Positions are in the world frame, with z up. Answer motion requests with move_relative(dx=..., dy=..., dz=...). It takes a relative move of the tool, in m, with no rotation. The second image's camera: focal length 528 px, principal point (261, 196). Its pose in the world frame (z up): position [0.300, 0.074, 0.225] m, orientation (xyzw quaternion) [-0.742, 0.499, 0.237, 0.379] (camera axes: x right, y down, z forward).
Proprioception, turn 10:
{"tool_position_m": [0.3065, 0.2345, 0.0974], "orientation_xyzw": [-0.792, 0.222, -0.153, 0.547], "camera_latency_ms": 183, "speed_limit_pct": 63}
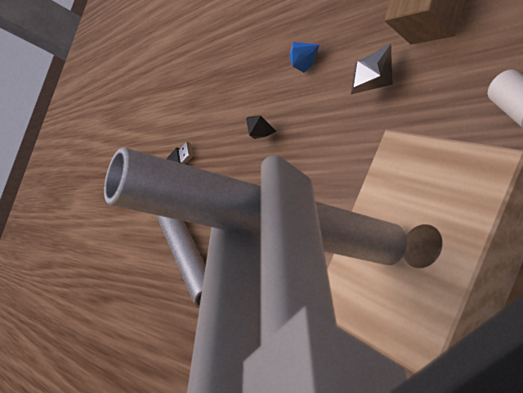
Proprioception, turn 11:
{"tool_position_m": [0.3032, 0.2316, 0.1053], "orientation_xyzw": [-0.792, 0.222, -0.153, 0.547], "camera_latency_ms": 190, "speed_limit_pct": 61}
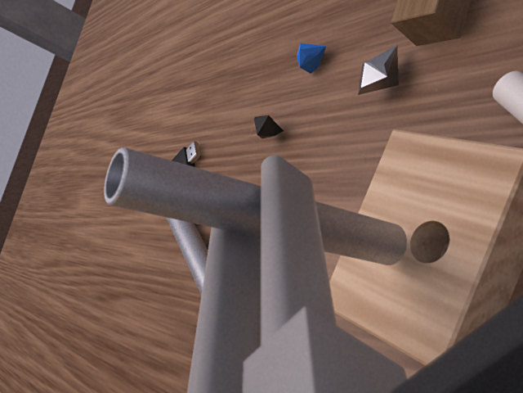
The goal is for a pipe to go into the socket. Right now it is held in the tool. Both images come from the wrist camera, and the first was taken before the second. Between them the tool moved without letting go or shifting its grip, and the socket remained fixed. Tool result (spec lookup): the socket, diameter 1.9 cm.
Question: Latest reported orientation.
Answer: [-0.792, 0.222, -0.153, 0.547]

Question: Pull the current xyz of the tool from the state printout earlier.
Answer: [0.3032, 0.2316, 0.1053]

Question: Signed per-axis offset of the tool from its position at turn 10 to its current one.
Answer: [-0.0033, -0.0029, 0.0079]

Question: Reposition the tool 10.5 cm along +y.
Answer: move_relative(dx=0.0000, dy=0.1050, dz=0.0000)
